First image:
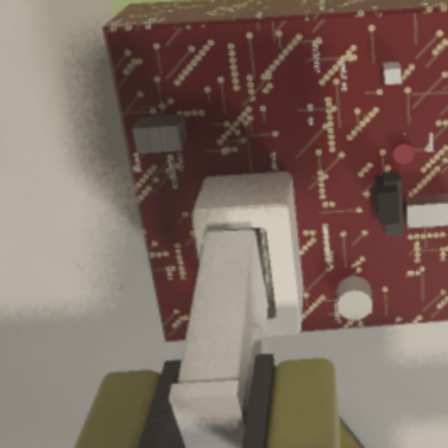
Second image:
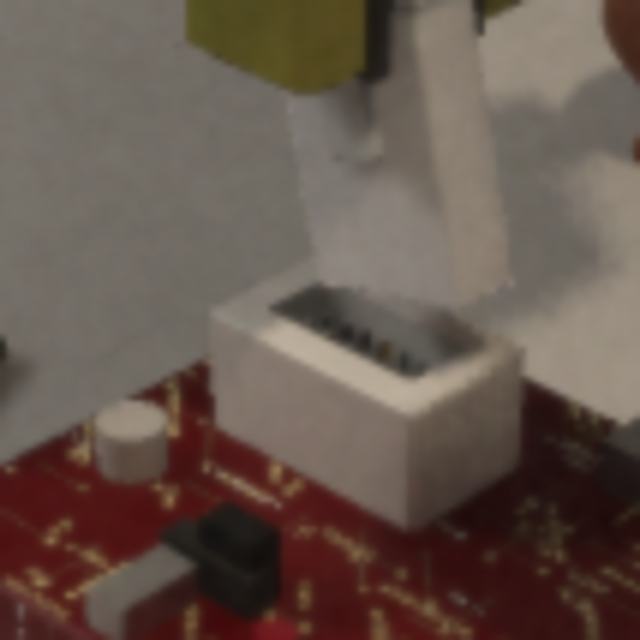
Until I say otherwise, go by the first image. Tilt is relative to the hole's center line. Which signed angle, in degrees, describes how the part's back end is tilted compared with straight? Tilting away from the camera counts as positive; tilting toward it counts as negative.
+14.1°
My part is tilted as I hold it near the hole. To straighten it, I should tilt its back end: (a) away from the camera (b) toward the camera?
b
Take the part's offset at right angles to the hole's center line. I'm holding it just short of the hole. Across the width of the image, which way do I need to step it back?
To the right.
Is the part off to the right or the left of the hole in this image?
The left
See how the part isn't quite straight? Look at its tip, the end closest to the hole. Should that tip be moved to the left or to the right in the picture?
Right
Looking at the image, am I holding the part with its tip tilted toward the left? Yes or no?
Yes
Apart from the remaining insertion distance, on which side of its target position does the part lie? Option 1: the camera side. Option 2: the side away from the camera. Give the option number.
1
